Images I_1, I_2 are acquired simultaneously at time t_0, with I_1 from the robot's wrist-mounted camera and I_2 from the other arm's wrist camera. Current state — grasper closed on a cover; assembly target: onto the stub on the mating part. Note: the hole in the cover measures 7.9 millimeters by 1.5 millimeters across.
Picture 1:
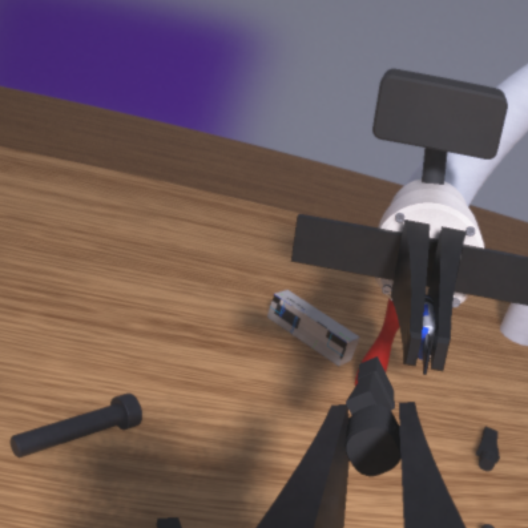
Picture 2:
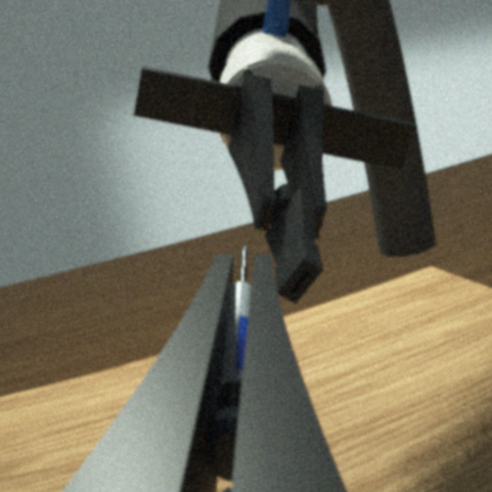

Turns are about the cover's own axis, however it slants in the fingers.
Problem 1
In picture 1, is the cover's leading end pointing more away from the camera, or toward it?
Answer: away

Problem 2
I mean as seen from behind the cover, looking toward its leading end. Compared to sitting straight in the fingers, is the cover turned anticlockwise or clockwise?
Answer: anticlockwise

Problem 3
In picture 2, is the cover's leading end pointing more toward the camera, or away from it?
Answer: toward
